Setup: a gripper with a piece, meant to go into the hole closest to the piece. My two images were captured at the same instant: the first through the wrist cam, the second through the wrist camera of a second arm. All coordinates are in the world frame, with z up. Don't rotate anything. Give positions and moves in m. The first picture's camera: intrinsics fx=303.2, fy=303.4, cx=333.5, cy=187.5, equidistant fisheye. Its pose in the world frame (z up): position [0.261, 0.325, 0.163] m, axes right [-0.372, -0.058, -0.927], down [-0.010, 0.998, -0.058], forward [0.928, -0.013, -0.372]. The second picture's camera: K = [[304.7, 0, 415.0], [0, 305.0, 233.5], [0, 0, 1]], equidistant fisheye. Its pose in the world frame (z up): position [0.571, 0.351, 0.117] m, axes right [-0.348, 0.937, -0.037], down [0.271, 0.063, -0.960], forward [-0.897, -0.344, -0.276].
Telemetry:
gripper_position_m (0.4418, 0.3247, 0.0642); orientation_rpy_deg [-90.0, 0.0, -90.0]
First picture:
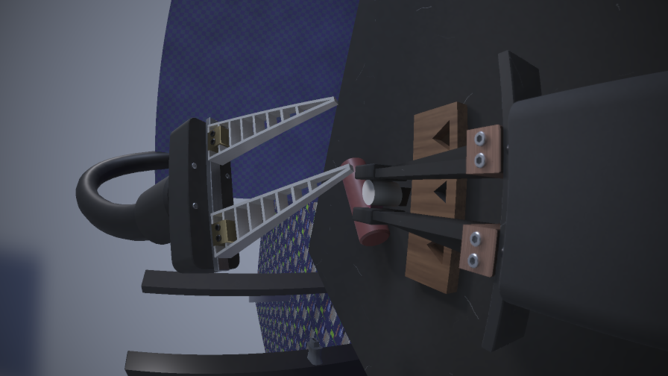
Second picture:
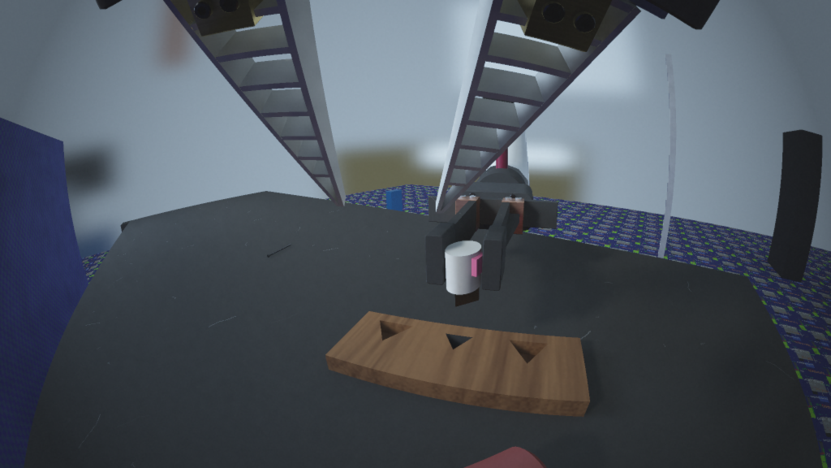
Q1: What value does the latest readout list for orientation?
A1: [-90.0, 0.0, -90.0]
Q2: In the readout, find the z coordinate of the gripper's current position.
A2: 0.0642 m
